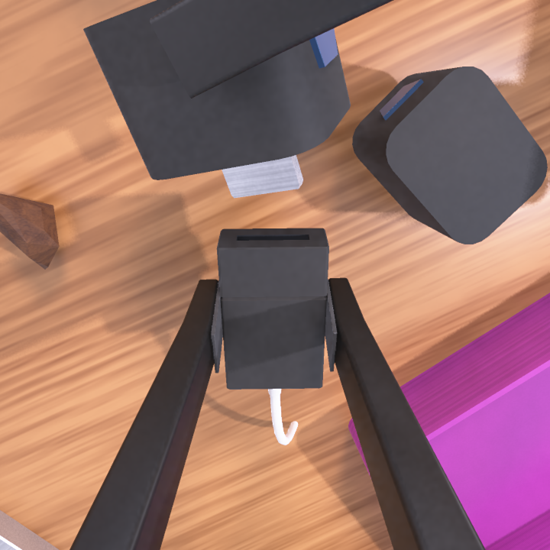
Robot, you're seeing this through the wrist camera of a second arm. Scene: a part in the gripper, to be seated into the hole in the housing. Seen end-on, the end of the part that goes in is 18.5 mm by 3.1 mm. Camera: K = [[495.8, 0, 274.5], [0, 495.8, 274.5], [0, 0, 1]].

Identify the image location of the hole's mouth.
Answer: (272, 237)
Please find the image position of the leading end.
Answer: (267, 190)
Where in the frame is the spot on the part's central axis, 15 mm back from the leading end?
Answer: (247, 131)
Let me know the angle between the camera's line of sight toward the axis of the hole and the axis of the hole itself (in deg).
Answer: 65.9
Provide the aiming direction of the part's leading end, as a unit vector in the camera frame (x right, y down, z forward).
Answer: [0.30, 0.82, 0.49]
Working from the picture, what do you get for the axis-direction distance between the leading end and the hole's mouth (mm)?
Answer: 13
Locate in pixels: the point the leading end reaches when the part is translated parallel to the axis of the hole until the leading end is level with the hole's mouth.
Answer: (268, 239)
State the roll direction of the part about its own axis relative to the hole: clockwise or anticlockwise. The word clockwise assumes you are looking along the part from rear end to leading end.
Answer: clockwise
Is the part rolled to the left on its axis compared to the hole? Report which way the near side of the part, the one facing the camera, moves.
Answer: yes
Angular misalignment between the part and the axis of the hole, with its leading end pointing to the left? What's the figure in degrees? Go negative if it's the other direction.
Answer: -16.8
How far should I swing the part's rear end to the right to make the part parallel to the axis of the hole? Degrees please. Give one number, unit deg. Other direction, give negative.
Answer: 16.8
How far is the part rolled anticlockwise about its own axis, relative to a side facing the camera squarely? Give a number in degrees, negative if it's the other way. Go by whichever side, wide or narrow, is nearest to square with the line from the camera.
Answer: -28.4
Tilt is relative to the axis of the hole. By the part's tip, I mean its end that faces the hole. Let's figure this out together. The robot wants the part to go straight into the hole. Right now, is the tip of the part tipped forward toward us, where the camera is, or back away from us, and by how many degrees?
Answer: Back away from us, 2.2 degrees.
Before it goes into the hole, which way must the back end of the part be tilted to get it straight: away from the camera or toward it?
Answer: The back end must be tilted 2.2° away from the camera.
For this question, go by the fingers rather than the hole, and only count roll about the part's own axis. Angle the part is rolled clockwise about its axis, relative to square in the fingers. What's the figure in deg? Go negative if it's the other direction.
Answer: 19.2
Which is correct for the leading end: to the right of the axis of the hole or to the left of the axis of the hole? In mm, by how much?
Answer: 1 mm left
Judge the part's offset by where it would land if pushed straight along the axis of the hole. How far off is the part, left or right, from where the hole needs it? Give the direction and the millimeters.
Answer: 1 mm left
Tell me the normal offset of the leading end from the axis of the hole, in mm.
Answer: 2
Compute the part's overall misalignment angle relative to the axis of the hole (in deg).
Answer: 16.9
